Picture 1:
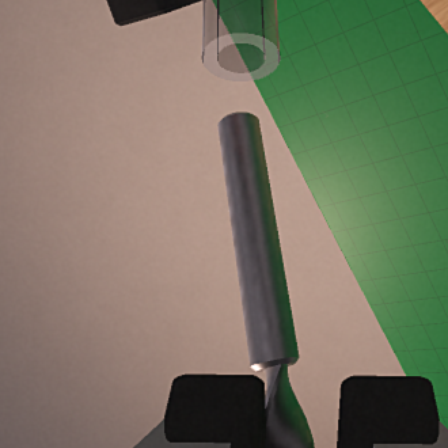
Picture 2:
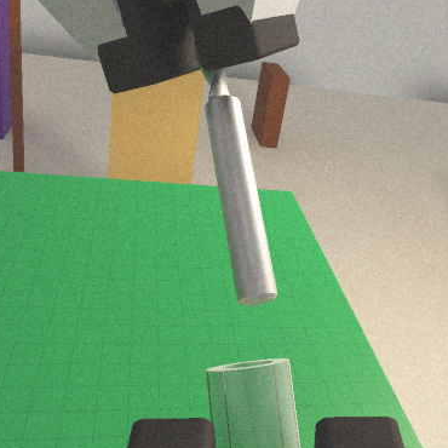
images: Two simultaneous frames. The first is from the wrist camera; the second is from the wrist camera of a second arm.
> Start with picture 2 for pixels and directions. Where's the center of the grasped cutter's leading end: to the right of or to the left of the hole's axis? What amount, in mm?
Right, 2 mm

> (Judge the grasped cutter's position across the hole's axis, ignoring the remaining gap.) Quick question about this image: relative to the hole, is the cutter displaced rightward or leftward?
It's displaced rightward.

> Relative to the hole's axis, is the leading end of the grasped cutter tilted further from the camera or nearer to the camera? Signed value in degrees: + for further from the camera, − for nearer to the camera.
-8

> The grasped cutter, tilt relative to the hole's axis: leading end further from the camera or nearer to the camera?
Nearer

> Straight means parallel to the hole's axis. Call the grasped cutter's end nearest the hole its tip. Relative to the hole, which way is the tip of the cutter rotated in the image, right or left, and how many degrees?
Right, 3 degrees

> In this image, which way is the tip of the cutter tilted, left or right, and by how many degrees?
Right, 3 degrees

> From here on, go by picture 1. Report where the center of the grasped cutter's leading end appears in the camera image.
(237, 119)

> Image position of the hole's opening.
(241, 58)

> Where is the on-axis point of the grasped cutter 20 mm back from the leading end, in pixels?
(264, 294)

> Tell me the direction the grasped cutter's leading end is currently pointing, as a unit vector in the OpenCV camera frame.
[-0.19, -0.88, 0.44]

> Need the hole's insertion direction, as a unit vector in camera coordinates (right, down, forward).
[-0.08, -0.84, 0.53]

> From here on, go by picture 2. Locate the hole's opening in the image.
(247, 364)

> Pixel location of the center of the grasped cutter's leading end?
(258, 302)

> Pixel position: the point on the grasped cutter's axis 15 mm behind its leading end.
(236, 184)

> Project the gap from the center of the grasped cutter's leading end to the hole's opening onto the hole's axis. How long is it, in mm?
6 mm

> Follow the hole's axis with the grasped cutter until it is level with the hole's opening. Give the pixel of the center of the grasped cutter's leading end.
(265, 360)

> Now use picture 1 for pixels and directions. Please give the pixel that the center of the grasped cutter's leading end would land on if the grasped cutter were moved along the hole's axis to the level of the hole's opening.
(237, 74)

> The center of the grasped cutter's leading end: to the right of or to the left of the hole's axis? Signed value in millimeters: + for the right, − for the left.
-1

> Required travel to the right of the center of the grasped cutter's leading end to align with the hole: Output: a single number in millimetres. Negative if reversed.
1
